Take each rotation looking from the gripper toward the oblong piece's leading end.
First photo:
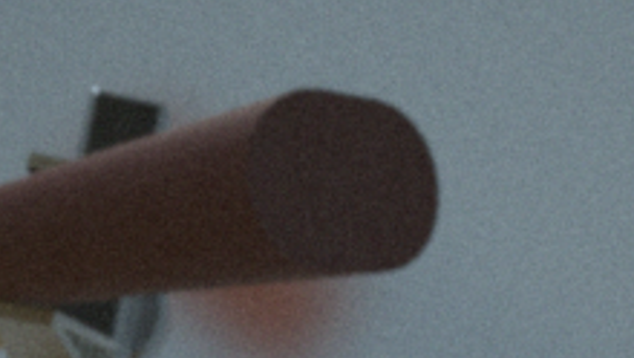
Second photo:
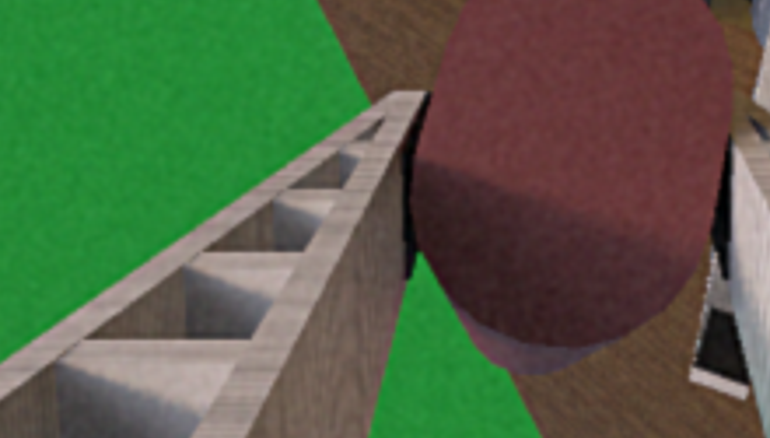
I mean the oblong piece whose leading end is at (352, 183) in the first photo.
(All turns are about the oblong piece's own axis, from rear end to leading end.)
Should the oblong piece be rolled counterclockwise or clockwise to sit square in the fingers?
Counterclockwise
